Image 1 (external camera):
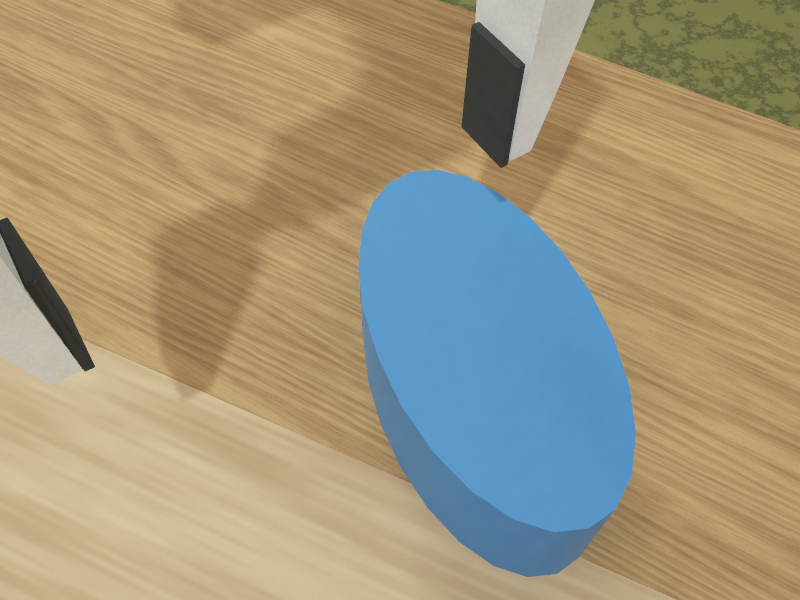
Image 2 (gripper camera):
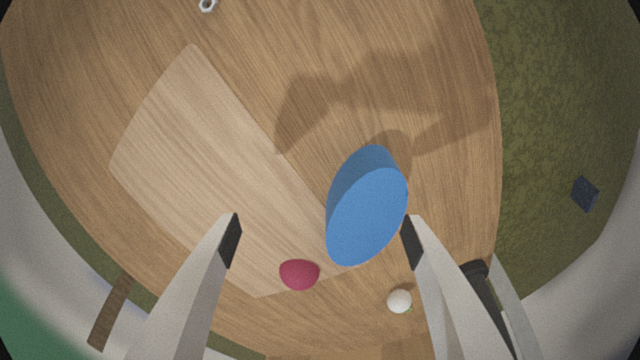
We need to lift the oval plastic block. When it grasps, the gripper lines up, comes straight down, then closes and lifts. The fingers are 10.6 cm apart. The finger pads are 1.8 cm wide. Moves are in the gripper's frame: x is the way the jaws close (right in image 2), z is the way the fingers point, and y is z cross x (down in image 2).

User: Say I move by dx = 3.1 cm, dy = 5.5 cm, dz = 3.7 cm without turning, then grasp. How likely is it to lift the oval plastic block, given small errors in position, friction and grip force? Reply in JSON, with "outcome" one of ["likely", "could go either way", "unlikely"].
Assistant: {"outcome": "likely"}

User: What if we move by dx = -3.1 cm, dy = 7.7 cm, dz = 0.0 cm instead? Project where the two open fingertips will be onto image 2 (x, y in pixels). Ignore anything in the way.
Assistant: (229, 280) and (345, 286)

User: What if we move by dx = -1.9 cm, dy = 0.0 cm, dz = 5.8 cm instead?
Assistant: (239, 175) and (361, 176)

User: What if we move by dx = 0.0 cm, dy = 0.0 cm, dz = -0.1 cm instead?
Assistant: (239, 223) and (402, 225)

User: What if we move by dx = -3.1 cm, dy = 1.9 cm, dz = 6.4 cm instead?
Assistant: (233, 189) and (345, 190)
